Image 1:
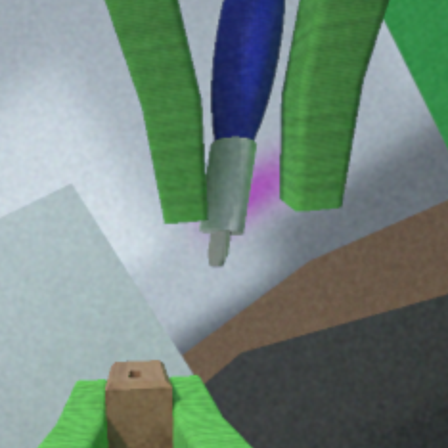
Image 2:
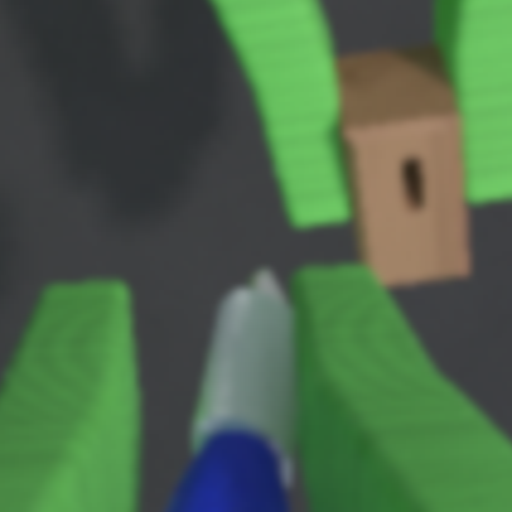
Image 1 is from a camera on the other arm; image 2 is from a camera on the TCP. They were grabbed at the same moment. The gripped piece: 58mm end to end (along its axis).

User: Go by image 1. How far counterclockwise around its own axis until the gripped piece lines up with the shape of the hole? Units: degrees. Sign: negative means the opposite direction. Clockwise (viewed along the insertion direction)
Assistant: -16

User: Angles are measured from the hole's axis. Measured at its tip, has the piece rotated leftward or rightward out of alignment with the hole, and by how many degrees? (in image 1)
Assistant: Leftward, 9°

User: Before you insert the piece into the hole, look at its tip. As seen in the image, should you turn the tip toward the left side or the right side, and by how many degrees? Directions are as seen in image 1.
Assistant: The right side, 9 degrees

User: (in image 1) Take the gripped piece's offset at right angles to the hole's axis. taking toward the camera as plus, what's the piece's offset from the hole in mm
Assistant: +5.4 mm

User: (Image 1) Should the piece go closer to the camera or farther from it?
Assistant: Farther

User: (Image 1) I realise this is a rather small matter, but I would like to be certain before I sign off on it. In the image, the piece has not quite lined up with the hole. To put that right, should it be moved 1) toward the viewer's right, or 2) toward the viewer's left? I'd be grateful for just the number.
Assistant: 2

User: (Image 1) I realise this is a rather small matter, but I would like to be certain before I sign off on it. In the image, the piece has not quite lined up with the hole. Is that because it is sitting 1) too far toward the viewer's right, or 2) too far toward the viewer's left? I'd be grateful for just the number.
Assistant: 1

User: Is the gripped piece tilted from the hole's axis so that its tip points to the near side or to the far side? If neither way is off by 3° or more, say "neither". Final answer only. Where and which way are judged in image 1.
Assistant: neither

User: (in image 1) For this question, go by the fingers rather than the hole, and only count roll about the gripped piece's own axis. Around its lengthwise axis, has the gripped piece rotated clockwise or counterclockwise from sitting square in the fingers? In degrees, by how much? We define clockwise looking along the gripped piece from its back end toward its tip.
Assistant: 24° counterclockwise
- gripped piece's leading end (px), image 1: (215, 266)
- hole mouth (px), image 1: (134, 374)
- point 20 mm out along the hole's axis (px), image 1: (130, 283)
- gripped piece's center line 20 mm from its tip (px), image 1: (230, 162)
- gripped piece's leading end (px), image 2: (271, 286)
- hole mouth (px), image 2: (413, 184)
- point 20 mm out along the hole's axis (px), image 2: (436, 293)
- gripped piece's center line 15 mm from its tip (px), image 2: (253, 392)
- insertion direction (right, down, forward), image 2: [-0.02, -0.64, 0.76]
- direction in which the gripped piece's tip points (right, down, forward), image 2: [0.13, -0.67, 0.74]
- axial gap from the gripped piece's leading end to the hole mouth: 23.0 mm
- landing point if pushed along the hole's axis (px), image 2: (265, 159)
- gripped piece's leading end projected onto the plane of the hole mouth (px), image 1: (216, 377)

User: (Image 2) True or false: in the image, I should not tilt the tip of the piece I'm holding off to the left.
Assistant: False

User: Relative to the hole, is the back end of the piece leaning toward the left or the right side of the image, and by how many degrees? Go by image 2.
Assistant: Toward the left side, 9 degrees
